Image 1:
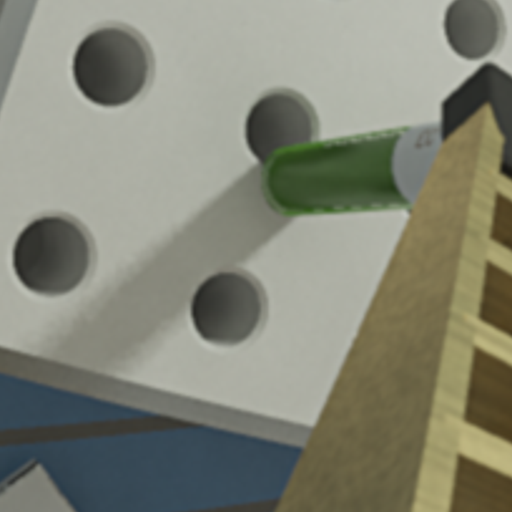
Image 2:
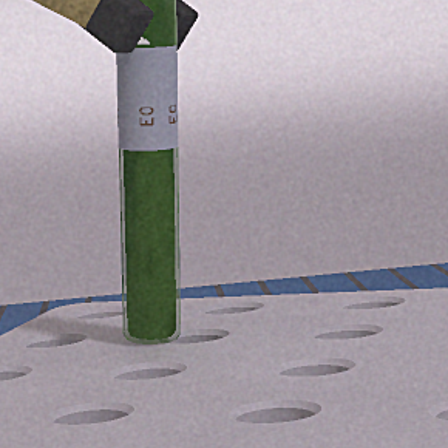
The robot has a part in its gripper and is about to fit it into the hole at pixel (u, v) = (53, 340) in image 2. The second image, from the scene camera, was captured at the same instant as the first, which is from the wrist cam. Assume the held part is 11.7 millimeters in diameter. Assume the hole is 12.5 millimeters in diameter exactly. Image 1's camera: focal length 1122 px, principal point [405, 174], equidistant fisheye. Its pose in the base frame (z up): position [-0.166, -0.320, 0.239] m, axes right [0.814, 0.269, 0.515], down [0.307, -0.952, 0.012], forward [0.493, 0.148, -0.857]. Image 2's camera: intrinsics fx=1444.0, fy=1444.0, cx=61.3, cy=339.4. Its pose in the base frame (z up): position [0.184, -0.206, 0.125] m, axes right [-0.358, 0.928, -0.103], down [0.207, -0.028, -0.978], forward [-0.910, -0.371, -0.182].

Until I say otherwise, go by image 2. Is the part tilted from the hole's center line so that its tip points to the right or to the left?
Left
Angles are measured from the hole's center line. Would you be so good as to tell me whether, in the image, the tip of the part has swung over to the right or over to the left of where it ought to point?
It has swung 4° over to the left.
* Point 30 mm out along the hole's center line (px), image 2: [38, 199]
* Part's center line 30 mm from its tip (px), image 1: [391, 169]
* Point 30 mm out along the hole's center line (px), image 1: [308, 336]
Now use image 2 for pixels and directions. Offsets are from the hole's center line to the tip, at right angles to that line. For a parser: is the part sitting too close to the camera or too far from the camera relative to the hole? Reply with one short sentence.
It is too close to the camera.
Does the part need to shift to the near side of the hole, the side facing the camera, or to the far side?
far
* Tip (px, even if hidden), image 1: [288, 181]
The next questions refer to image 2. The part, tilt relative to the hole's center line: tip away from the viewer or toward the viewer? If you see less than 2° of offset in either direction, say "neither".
Away
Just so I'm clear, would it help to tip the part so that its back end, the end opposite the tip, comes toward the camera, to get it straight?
No
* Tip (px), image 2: [152, 337]
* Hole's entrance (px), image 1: [228, 310]
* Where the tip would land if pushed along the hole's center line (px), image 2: [152, 340]
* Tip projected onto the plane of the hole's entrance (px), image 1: [287, 181]
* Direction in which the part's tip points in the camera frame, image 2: [0.03, 0.96, 0.26]
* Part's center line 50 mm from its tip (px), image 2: [147, 89]
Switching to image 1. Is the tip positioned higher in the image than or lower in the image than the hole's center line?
Higher
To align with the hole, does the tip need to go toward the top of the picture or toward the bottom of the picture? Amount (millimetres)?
Down, 22.6 mm
